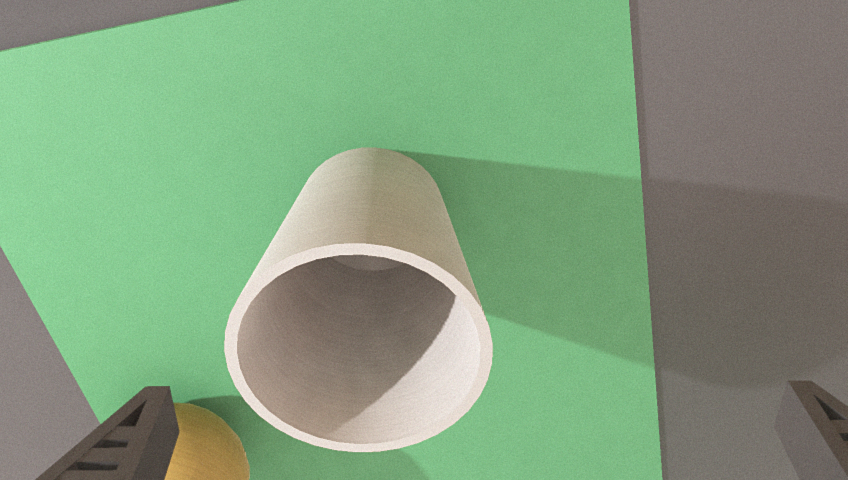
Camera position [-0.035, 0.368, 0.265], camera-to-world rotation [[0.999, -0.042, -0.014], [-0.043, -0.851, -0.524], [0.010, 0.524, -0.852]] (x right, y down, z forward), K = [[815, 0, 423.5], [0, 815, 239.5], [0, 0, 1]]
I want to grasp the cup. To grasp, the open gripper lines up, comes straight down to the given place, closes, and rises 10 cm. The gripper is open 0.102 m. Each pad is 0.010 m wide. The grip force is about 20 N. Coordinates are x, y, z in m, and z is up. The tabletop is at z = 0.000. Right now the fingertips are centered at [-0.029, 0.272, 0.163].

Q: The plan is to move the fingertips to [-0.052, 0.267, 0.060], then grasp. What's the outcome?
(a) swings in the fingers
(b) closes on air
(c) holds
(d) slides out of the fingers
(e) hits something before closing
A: b

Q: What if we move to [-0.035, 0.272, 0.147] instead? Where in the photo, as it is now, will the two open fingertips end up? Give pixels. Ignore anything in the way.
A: [161, 349] and [712, 345]

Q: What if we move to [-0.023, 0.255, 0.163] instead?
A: [224, 479] and [792, 474]

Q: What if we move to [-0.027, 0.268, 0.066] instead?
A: [272, 170] and [647, 167]
